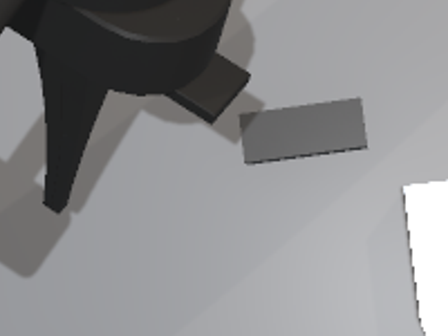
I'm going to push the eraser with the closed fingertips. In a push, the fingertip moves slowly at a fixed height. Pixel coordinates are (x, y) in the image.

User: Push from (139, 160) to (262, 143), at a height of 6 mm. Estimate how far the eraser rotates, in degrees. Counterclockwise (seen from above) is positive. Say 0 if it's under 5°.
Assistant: 0
